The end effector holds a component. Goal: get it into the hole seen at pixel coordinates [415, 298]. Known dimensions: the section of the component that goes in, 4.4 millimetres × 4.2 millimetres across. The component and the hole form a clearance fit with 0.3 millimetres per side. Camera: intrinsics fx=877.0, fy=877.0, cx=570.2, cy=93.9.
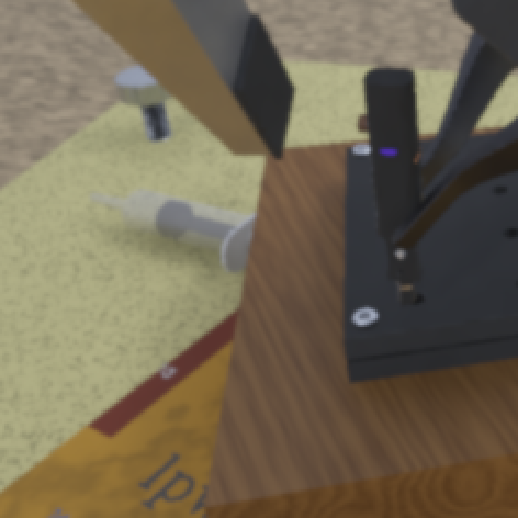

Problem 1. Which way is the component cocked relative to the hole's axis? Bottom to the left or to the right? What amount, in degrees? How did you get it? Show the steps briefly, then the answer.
Bottom at x=407, y=300
50 mm back along its center line: x=393, y=125
If it were straight, that would be at x=390, y=122
The difference has a component of 2.8 px to the right
At about 4.6 px/mm, that's 2.8 / 4.6 = 0.6 mm
Its upper end leans asin(0.6 / 50) = 1° that way, so its bottom points to the left
So: Left, 1°
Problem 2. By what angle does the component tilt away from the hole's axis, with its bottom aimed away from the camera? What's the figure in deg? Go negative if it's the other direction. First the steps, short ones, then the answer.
If it were straight, the component would be seen about 51° from end-on
It's seen about 49° from end-on
Its upper end leans 51 - 49 = 2° nearer to the camera, so its bottom points further from the camera
So: 2
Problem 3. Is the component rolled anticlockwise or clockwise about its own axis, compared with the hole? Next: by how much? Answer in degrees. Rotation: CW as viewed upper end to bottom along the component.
Can't tell exactly from this view: somewhere between 60° clockwise and 12° clockwise. A closer look or another angle would help.
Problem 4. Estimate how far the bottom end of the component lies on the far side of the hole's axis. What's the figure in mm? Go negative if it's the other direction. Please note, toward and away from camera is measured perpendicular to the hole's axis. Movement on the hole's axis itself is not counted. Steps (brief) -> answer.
Bottom at x=407, y=300, hole at x=415, y=298
Gap along the axis ≈ 6.7 mm
Pushed straight in, it lands at x=409, y=321
Its miss has a component of 22.2 px nearer to the camera
Scale that way ≈ 2.54 px/mm
Offset = 22.2 / 2.54 = 8.7 mm
So: -8.7
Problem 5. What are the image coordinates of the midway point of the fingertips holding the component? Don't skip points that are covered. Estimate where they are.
x=392, y=229
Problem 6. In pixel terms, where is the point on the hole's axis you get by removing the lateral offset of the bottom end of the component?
x=413, y=277
